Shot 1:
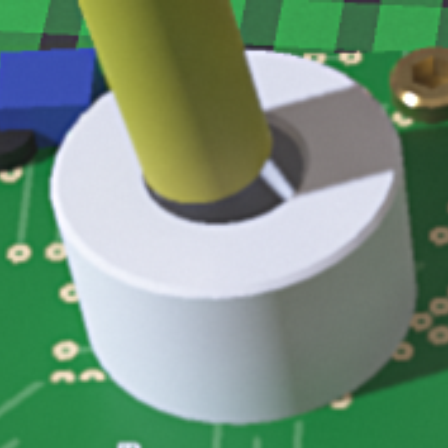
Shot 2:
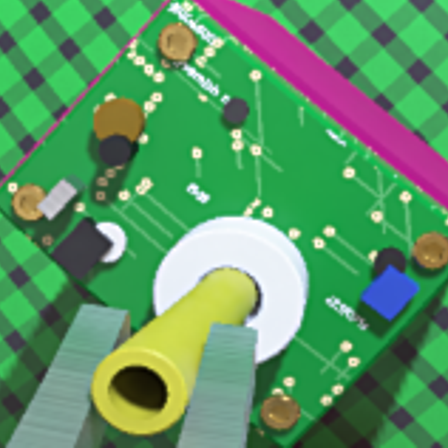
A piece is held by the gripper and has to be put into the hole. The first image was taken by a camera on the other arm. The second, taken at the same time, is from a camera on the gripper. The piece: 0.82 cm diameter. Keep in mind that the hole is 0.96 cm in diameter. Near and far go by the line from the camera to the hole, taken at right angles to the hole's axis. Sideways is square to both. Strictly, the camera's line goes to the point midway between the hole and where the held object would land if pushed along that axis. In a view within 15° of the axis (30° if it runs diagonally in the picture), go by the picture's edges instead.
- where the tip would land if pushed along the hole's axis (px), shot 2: (228, 292)
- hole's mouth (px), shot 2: (227, 299)
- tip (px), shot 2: (227, 295)
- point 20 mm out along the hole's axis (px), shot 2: (209, 334)
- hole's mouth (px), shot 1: (226, 165)
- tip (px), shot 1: (206, 151)
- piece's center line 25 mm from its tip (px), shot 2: (205, 319)
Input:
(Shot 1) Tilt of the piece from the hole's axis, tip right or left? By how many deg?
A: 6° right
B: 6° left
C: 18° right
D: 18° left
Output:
A
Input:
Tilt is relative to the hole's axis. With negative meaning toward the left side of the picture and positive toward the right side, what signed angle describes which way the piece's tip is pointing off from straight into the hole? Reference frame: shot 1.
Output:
+6°
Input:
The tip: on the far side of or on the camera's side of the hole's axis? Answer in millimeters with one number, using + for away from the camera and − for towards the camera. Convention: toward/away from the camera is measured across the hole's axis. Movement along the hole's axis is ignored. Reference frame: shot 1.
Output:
-0.4
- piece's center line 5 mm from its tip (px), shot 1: (185, 89)
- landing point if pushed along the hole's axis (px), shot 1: (210, 172)
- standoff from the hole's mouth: 1.6 mm
